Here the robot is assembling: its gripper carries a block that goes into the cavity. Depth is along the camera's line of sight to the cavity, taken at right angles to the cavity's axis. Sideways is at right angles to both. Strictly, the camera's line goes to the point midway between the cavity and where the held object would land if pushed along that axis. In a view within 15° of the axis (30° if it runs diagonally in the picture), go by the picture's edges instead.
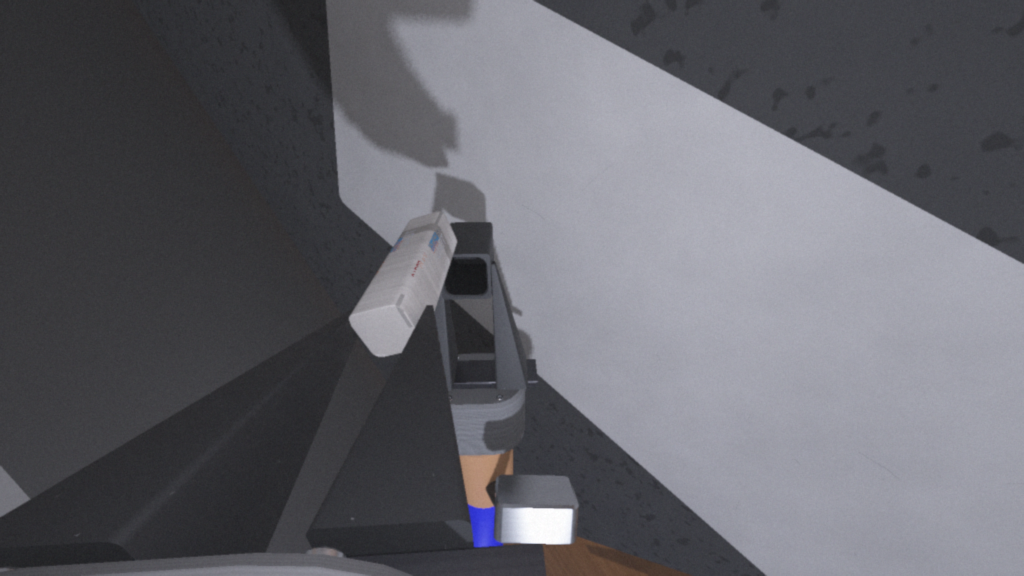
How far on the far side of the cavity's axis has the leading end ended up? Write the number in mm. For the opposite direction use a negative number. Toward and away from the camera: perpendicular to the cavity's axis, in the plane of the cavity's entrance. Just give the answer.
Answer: -20.4

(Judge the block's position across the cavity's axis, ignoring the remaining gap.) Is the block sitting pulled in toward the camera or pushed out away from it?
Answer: Pulled in toward the camera, 20.4 mm.

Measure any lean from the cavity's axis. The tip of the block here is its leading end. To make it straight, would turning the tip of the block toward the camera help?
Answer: No

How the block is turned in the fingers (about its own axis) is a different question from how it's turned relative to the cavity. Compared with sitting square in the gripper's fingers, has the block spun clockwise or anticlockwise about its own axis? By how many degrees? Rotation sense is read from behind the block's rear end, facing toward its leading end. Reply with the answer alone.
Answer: 17.2° anticlockwise

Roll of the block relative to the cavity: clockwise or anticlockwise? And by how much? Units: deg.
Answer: 16.9° anticlockwise

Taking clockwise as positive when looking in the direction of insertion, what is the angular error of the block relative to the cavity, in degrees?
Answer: -16.9°

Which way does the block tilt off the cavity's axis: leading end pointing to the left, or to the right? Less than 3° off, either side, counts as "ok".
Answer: ok

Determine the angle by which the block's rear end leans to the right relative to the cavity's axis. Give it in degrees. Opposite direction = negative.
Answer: -0.7
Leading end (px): (433, 232)
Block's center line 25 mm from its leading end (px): (421, 257)
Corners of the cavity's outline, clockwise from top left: (441, 258), (485, 257), (487, 295), (446, 296)
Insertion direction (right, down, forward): [-0.03, -0.52, 0.85]
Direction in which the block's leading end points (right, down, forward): [0.02, -0.59, 0.81]
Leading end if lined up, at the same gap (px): (465, 279)
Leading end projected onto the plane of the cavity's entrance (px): (433, 231)
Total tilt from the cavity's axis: 5.4°
